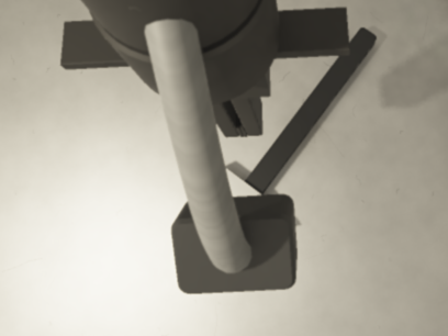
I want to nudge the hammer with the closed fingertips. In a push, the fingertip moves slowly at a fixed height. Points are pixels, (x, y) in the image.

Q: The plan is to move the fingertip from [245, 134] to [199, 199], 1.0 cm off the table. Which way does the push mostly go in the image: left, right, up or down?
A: down

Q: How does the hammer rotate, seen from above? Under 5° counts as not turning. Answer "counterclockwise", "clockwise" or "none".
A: counterclockwise
